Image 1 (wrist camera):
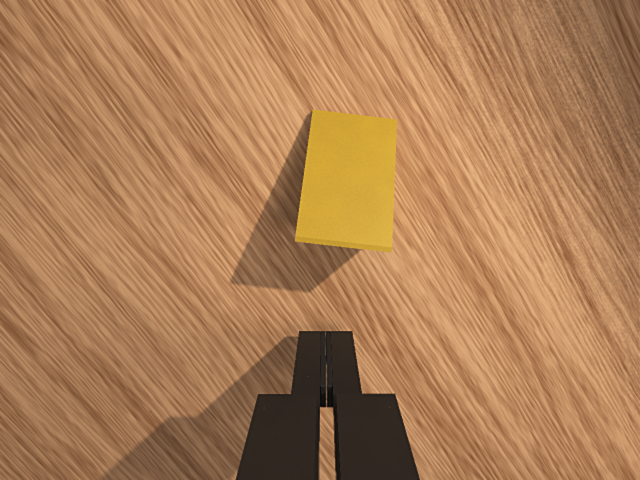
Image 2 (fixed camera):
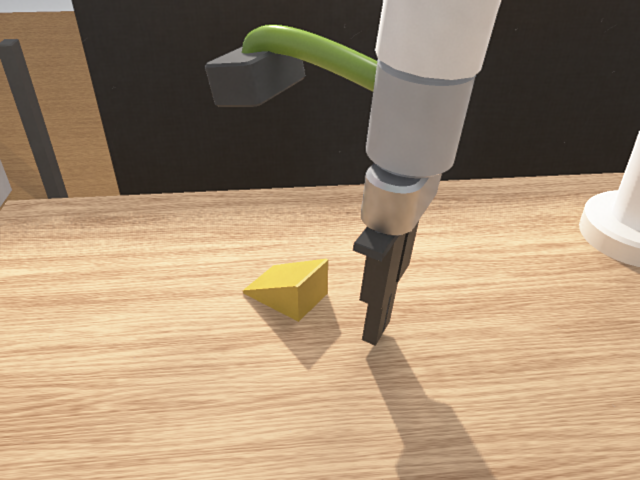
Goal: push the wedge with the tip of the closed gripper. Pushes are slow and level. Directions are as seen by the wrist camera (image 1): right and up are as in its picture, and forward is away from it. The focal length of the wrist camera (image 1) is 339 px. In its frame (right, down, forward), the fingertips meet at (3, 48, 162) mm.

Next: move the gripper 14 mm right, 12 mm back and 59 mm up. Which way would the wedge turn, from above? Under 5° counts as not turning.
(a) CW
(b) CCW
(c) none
b

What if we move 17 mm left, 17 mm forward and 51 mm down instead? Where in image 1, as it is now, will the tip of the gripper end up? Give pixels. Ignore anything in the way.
(292, 427)

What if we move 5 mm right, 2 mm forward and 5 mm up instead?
(335, 327)

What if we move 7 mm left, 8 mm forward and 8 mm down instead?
(311, 351)

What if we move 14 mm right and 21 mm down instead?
(354, 382)
